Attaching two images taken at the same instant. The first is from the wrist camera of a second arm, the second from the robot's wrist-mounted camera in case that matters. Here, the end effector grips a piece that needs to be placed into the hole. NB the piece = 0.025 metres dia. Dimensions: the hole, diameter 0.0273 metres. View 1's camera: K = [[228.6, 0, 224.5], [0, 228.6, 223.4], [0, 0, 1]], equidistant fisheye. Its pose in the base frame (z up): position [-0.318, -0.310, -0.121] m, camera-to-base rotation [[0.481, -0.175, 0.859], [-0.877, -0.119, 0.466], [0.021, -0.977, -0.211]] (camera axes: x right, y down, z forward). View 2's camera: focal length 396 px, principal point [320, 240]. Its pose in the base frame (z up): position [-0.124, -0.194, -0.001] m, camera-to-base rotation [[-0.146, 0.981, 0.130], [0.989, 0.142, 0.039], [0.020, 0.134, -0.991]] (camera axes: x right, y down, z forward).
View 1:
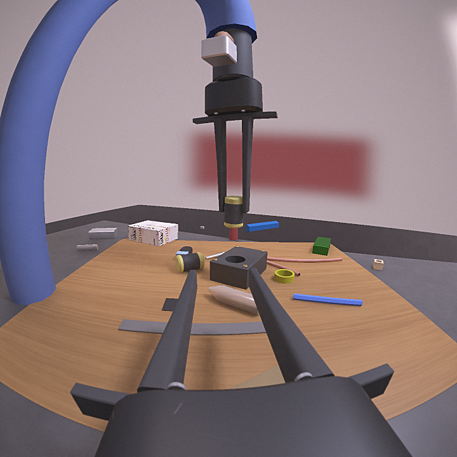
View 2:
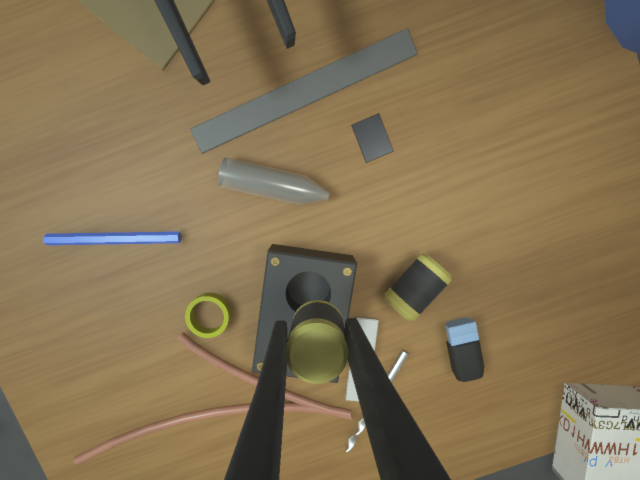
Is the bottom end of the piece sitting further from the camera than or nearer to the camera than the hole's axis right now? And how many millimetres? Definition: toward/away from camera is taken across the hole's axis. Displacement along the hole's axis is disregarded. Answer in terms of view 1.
4.5 mm further

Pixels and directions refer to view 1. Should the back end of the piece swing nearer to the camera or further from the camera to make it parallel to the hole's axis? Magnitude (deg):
2° further
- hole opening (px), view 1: [235, 259]
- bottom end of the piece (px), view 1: [233, 226]
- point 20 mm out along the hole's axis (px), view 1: [235, 244]
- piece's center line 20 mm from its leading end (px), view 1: [234, 211]
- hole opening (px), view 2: [308, 293]
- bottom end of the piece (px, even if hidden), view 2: [318, 324]
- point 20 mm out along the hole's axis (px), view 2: [308, 303]
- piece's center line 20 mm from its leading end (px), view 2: [317, 338]
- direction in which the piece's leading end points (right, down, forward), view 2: [0.01, -0.11, 0.99]
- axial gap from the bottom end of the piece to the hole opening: 44.0 mm
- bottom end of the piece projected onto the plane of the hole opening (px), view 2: [316, 298]
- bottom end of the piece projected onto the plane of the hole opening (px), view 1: [232, 257]
